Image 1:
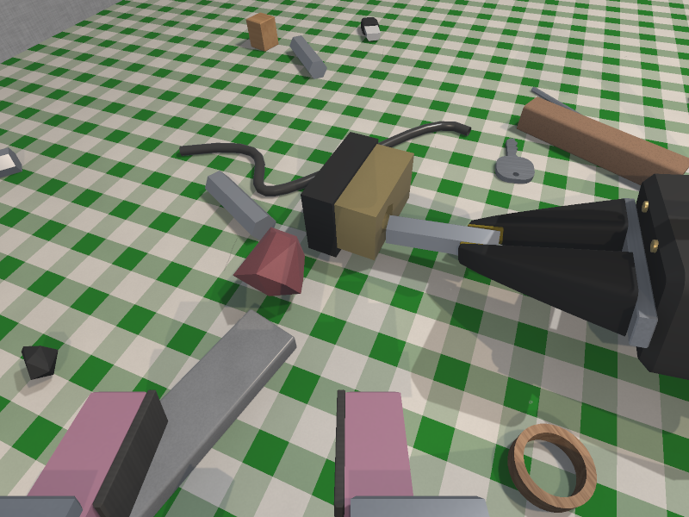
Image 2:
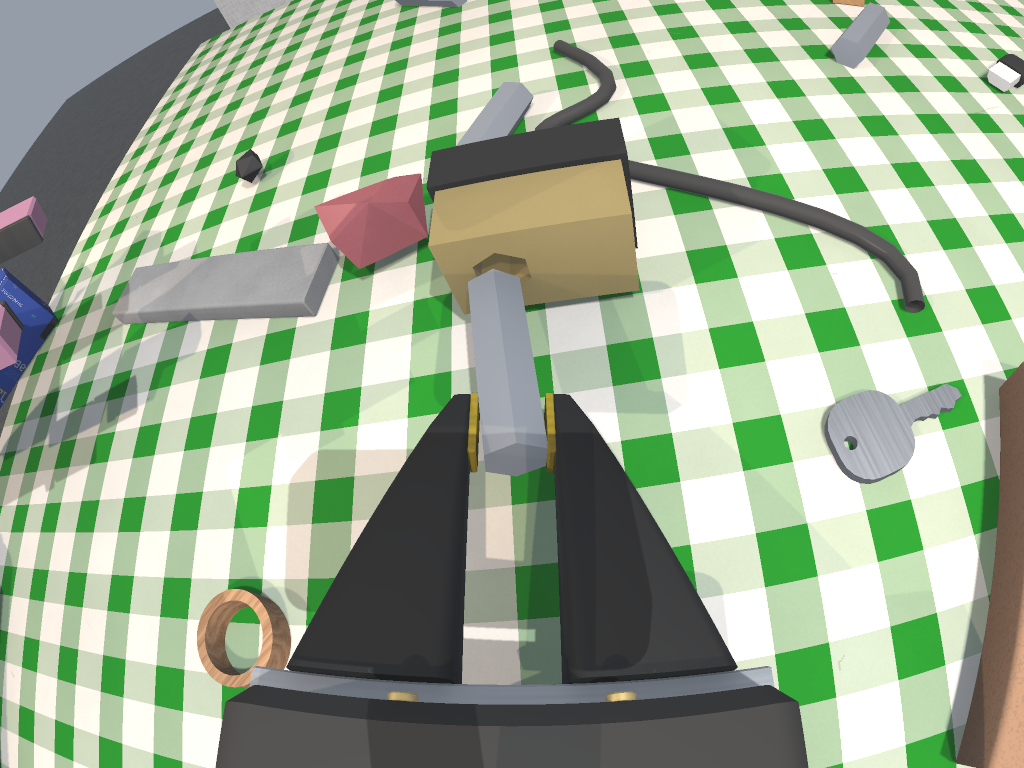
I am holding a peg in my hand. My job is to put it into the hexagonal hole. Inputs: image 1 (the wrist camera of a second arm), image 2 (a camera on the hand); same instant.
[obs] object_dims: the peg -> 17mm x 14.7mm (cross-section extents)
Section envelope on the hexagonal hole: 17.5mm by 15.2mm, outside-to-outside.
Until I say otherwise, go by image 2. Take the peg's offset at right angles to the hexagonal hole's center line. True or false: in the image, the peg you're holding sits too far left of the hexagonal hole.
True

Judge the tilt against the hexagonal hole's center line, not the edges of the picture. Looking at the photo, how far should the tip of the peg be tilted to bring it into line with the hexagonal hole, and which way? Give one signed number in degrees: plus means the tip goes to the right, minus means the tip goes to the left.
6°

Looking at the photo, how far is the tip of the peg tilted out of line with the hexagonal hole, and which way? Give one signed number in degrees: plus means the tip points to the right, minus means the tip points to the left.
-6°

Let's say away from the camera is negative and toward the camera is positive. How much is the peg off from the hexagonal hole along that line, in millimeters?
-4.6 mm

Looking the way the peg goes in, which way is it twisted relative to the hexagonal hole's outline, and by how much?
Clockwise, 14°

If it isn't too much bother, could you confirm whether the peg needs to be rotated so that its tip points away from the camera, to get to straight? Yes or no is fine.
No
